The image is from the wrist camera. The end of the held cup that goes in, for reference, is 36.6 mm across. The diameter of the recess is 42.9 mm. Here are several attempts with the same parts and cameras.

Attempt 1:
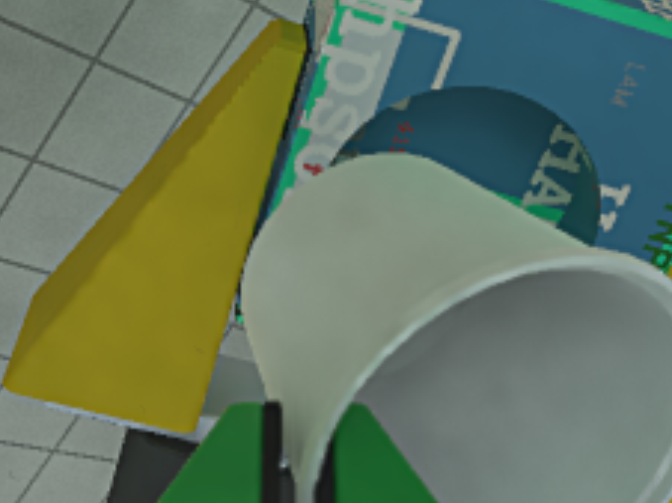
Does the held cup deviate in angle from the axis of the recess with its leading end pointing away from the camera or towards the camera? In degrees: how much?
Towards, 4 deg
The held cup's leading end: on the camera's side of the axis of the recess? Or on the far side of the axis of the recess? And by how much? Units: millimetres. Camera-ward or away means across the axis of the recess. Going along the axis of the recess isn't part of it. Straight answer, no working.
Camera's side, 3.7 mm
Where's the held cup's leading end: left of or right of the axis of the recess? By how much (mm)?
Left, 14.1 mm
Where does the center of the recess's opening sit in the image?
[457, 220]

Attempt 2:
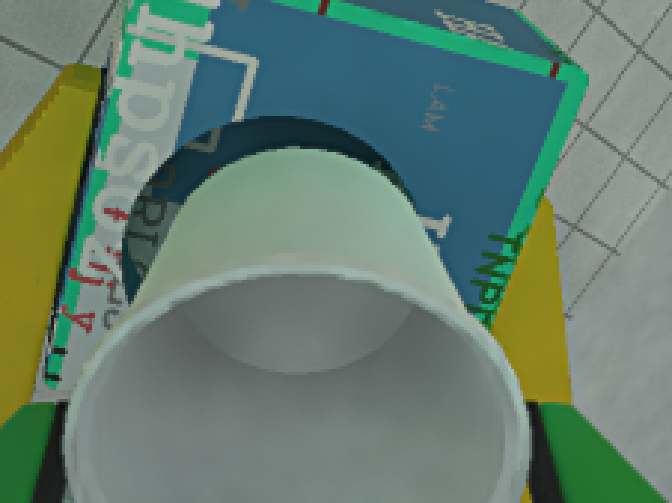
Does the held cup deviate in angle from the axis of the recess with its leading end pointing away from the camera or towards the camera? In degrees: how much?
Towards, 4 deg
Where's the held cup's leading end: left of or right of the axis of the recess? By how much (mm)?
Right, 3.1 mm
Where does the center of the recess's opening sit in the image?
[273, 262]

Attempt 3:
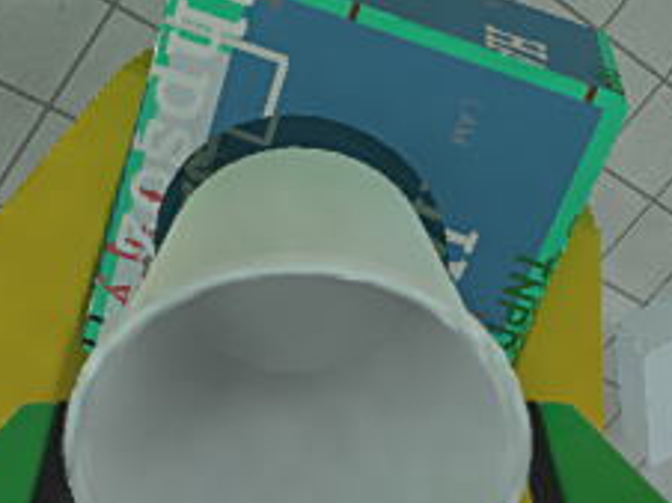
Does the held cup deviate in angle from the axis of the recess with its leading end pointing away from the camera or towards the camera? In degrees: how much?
Towards, 3 deg
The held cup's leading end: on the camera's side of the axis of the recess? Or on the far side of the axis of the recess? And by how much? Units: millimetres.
Camera's side, 1.4 mm
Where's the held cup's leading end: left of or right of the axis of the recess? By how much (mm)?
Right, 0.2 mm
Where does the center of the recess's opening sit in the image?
[299, 258]

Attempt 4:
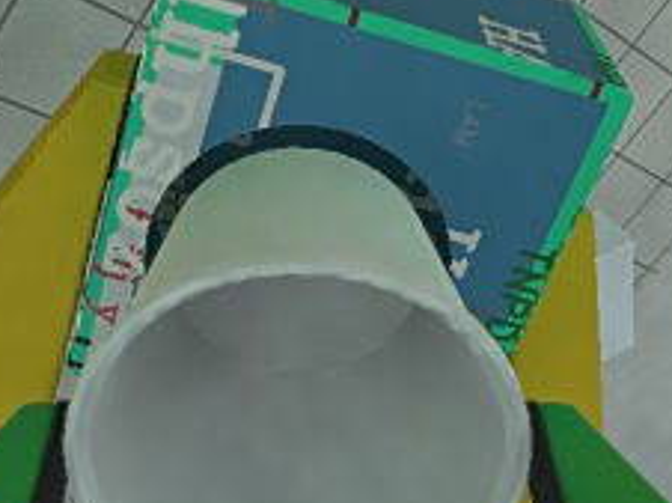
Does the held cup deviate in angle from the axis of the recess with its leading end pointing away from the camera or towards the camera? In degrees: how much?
0 deg
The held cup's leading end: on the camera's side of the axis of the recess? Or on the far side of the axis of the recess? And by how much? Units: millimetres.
0.0 mm
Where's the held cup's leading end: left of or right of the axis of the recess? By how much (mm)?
0.0 mm
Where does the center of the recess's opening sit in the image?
[297, 267]

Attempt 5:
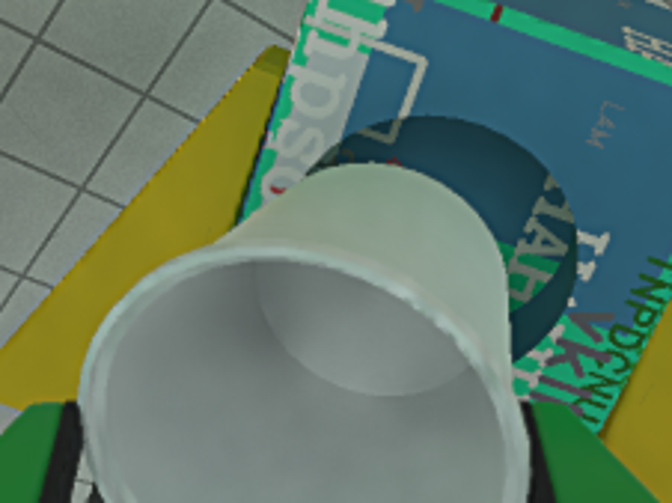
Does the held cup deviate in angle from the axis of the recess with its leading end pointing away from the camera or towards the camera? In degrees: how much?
Towards, 1 deg
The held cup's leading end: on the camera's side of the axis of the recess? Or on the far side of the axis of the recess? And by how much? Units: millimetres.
Far side, 1.5 mm
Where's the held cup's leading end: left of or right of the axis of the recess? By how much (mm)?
Left, 6.3 mm
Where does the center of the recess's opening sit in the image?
[427, 257]

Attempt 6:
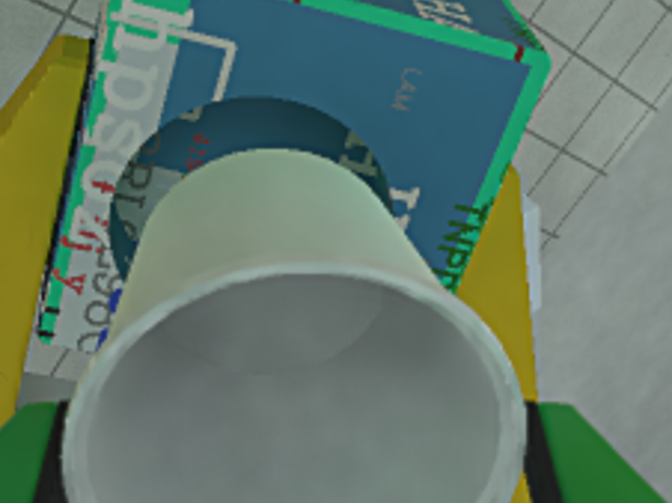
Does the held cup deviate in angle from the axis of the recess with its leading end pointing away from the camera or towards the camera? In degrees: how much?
0 deg
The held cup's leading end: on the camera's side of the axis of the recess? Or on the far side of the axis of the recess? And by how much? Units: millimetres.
Camera's side, 1.9 mm
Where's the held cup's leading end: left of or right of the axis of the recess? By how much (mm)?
Right, 1.5 mm
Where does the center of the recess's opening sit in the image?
[252, 230]

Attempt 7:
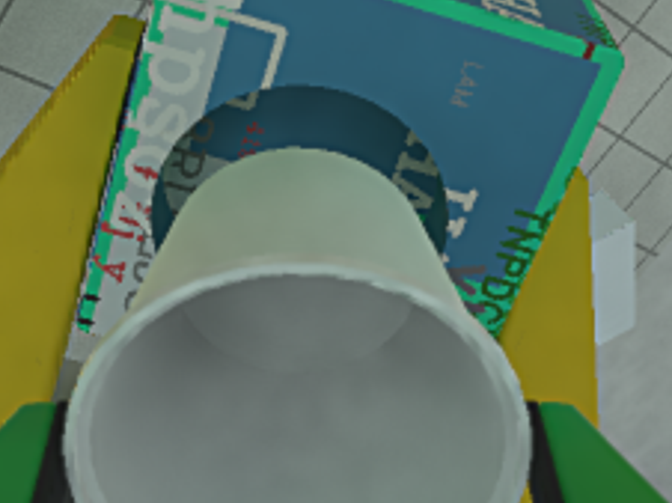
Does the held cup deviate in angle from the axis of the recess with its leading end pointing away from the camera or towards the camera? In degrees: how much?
0 deg
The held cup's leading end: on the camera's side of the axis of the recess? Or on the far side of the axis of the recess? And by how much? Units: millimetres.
Far side, 2.3 mm
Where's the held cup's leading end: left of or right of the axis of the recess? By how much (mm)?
Left, 0.2 mm
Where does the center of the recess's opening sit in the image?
[299, 225]

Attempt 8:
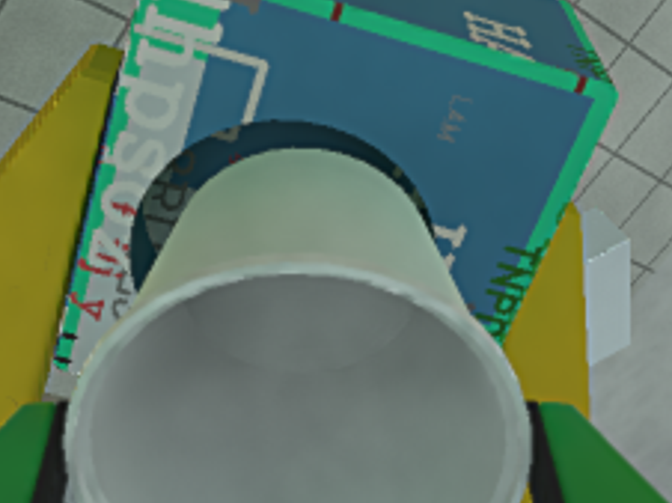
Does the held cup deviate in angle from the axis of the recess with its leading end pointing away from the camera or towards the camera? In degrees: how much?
0 deg
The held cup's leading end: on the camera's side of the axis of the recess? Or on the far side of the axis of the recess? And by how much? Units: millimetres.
Far side, 0.7 mm
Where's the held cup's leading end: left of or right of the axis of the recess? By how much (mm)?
Right, 2.5 mm
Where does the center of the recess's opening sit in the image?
[282, 262]
